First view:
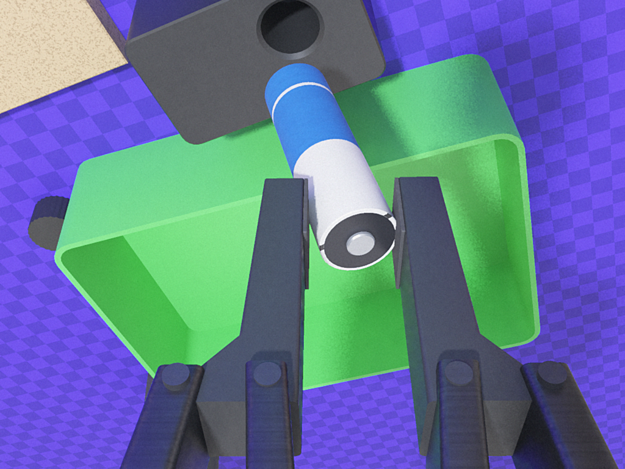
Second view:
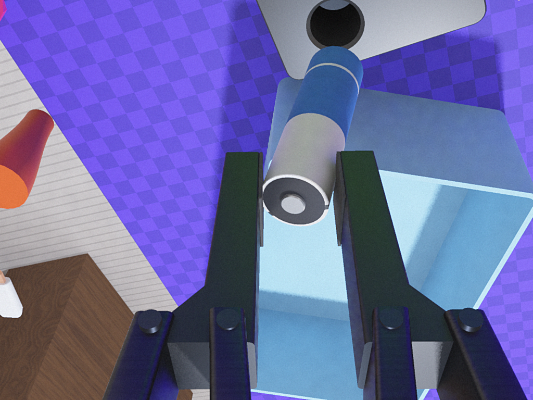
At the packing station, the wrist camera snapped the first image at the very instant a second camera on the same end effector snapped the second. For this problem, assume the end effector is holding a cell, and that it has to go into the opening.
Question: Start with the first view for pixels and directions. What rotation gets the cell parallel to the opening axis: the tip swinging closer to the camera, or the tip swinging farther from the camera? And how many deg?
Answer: 3° closer
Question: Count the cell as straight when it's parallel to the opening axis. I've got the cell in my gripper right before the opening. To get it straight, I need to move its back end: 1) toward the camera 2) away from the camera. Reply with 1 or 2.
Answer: 2
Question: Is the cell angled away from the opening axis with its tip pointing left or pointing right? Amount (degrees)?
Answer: 10° left
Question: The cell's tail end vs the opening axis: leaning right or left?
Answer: right
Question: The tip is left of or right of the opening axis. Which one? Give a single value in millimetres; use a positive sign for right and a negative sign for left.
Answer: 0
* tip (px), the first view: (295, 91)
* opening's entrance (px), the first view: (290, 29)
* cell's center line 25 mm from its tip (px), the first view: (316, 140)
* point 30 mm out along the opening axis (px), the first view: (294, 81)
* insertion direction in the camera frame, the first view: [-0.06, -0.72, 0.70]
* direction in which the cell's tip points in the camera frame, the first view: [-0.23, -0.66, 0.72]
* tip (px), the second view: (335, 70)
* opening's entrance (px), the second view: (335, 25)
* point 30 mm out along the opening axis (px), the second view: (336, 64)
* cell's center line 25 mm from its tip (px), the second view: (322, 113)
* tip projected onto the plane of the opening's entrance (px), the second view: (334, 25)
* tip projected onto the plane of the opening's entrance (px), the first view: (291, 30)
